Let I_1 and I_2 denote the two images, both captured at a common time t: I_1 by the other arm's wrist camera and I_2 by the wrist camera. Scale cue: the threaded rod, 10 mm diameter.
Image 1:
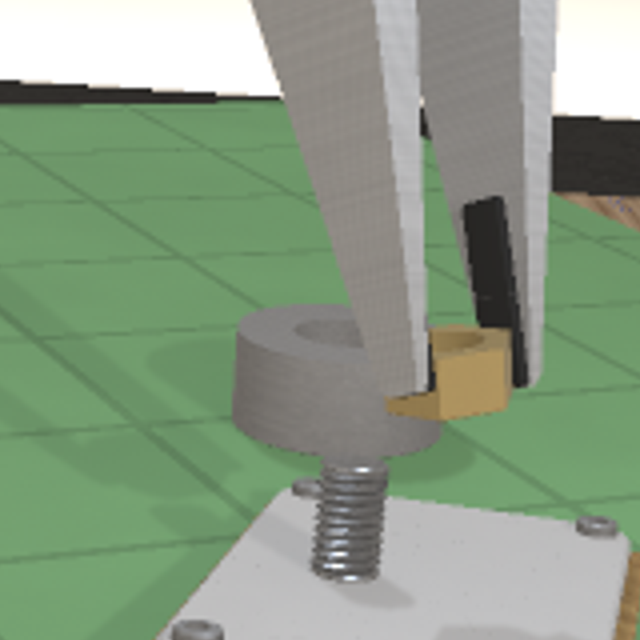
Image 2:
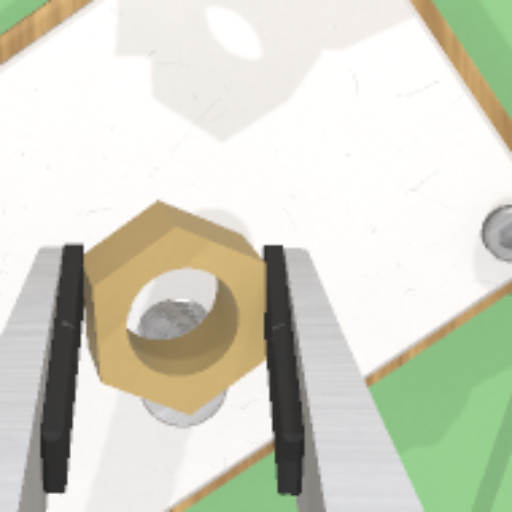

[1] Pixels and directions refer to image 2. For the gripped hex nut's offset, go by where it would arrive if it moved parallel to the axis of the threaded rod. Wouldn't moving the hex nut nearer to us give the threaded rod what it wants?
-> No
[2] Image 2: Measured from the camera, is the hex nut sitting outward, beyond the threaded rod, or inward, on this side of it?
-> Inward
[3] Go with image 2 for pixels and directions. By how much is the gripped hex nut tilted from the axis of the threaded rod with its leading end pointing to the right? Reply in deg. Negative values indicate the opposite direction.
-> -9
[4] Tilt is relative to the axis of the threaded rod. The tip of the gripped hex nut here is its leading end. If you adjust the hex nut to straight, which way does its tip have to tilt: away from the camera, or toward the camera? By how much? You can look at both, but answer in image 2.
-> Away from the camera, 6 degrees
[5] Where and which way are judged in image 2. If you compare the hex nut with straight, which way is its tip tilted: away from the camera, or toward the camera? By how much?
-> Toward the camera, 6 degrees
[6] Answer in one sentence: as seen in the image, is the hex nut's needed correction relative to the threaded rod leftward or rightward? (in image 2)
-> Its needed correction is rightward.
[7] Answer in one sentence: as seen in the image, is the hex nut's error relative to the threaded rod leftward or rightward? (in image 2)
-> Its error is leftward.
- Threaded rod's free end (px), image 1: (355, 462)
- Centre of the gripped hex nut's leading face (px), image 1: (450, 402)
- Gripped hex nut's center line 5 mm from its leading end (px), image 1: (447, 366)
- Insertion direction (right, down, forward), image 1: [-0.09, 0.97, 0.23]
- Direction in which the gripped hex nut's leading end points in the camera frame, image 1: [0.08, 0.95, 0.29]
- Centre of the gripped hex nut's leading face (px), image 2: (164, 289)
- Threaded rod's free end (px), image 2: (183, 385)
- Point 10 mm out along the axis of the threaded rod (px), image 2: (188, 420)
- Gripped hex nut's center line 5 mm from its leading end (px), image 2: (175, 308)
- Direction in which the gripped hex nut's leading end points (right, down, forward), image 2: [-0.19, -0.21, 0.96]
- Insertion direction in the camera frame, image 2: [-0.03, -0.14, 0.99]
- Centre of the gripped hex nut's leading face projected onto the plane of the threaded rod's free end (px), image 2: (160, 258)
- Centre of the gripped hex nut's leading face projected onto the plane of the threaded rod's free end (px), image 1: (441, 484)
